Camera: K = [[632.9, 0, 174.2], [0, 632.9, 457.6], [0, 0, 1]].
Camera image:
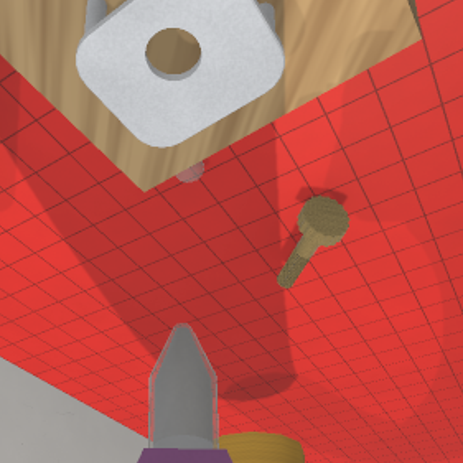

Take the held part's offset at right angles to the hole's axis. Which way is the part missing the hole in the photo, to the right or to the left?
It's missing it to the right.
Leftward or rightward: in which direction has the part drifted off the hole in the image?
Rightward
